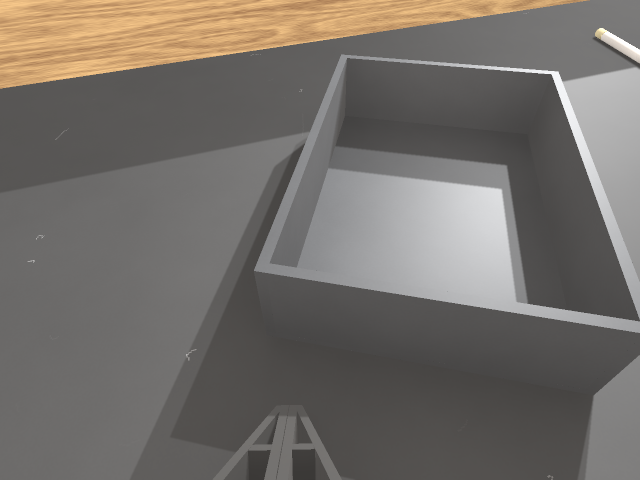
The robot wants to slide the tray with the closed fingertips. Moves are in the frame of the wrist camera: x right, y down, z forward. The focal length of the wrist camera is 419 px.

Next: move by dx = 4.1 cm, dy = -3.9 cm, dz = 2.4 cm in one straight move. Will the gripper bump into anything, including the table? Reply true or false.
true
